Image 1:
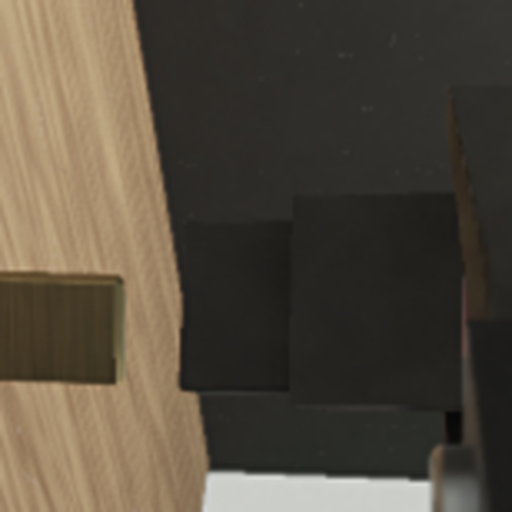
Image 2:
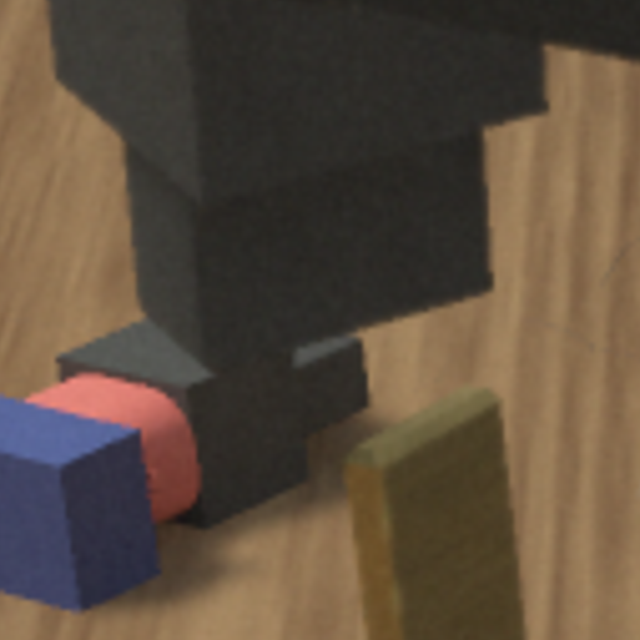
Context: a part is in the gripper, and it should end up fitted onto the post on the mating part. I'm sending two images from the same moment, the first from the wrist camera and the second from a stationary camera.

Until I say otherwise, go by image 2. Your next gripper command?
Tilt the part's tail end 2.4° left and 8.7° farther from the camera, pivoting on its leading end. Twist it 25.4° counterclockwise, as seen from its tail end. Move the part 5.2 mm right and 3.8 mm closer to the camera. Then guide it straight on.
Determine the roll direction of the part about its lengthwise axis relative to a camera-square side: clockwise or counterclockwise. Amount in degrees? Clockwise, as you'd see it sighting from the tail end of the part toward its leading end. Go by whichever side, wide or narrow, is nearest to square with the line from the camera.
25.4° counterclockwise
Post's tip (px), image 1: (124, 330)
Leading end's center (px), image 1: (193, 308)
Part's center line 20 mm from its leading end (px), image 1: (365, 307)
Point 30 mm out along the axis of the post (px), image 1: (396, 339)
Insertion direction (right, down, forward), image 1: [-1.00, -0.03, 0.06]
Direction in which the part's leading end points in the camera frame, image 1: [-0.98, 0.04, 0.20]
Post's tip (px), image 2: (421, 417)
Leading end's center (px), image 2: (317, 301)
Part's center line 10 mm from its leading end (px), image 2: (306, 152)
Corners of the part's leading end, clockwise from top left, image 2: (134, 310), (420, 230), (498, 293), (209, 377)
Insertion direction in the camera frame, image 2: [0.02, 0.92, 0.40]
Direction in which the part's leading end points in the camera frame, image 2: [-0.06, 0.85, 0.52]
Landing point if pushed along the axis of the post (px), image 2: (330, 405)
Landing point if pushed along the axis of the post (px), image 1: (136, 306)
